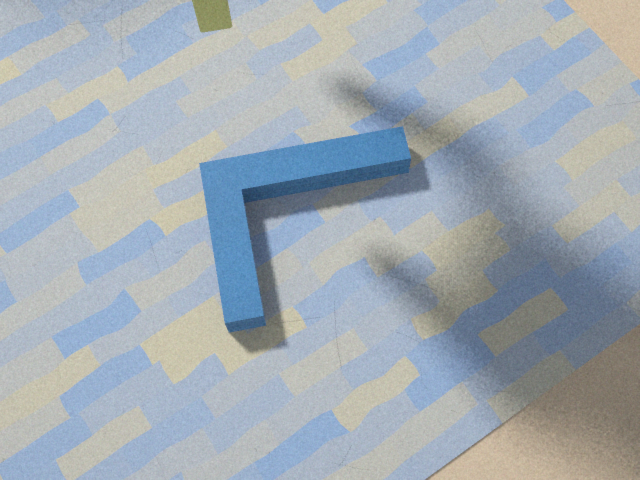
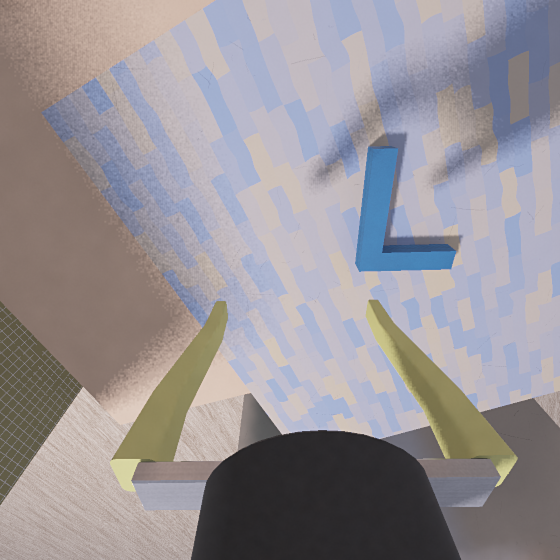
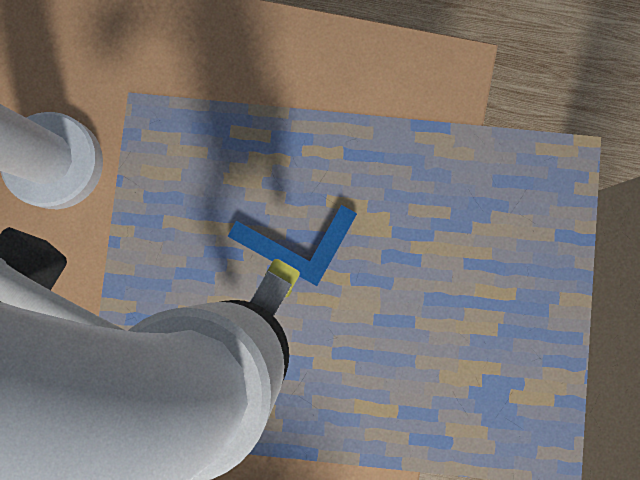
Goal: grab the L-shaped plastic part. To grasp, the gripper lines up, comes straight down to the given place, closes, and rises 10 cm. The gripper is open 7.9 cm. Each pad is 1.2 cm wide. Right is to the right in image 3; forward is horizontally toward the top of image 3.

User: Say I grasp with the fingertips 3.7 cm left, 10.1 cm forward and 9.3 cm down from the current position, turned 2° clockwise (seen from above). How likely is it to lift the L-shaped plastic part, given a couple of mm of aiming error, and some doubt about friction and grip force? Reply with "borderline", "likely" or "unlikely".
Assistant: unlikely
